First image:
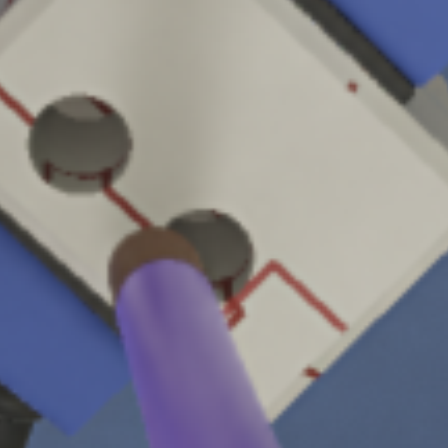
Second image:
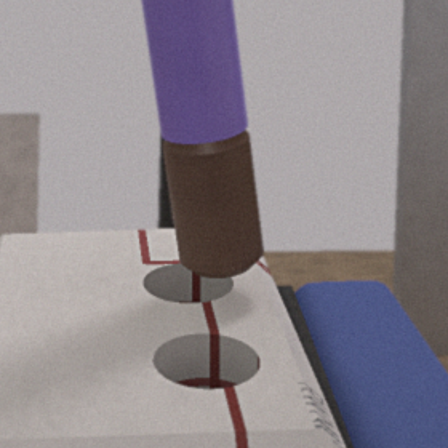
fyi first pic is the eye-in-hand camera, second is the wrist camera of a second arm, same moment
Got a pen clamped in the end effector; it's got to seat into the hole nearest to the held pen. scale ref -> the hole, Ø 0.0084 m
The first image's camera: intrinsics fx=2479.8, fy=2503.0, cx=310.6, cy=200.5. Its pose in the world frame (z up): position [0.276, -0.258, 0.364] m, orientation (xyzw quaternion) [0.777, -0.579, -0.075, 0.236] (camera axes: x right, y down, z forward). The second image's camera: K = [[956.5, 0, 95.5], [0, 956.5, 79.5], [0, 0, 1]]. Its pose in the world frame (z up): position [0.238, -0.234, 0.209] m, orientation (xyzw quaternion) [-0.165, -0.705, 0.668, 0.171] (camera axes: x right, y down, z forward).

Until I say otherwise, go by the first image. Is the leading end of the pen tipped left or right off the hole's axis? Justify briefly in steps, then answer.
Leading end at x=153, y=270
30 mm back along its center line: x=187, y=369
If it were straight, that would be at x=153, y=411
The difference has a component of 35.2 px right
At about 14.47 px/mm, that's 35.2 / 14.47 = 2.4 mm
Its tail end leans asin(2.4 / 30) = 5° that way, so its leading end points left
=> Left

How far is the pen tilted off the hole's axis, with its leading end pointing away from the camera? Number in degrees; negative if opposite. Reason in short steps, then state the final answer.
Leading end at x=153, y=270
30 mm back along its center line: x=187, y=369
If it were straight, that would be at x=153, y=411
The difference has a component of 39.2 px closer to the camera
At about 13.59 px/mm, that's 39.2 / 13.59 = 2.9 mm
Its tail end leans asin(2.9 / 30) = 6° that way, so its leading end points farther from the camera
=> 6
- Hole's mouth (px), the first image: x=203, y=258
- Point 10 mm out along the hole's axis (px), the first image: x=206, y=299
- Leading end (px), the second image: x=222, y=263
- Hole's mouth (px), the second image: x=188, y=282
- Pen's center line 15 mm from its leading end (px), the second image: x=201, y=104
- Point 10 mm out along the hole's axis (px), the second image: x=187, y=180
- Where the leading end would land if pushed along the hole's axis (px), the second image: x=222, y=296
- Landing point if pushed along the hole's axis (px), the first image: x=153, y=257

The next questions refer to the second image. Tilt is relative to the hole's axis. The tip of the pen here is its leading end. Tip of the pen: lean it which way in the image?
Left
